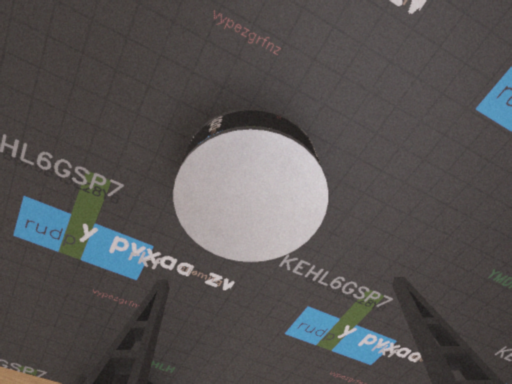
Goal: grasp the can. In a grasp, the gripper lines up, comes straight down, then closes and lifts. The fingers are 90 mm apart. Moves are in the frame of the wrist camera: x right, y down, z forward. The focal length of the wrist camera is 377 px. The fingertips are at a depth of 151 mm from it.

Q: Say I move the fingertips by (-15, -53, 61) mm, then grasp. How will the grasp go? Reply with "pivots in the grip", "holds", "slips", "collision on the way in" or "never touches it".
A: holds

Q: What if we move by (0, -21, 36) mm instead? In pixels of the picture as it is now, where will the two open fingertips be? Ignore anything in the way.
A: (185, 224) and (366, 222)

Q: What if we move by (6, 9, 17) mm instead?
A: (191, 294) and (392, 292)

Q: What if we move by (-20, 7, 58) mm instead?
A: (157, 271) and (320, 269)

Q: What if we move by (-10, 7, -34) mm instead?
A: (112, 333) and (401, 330)
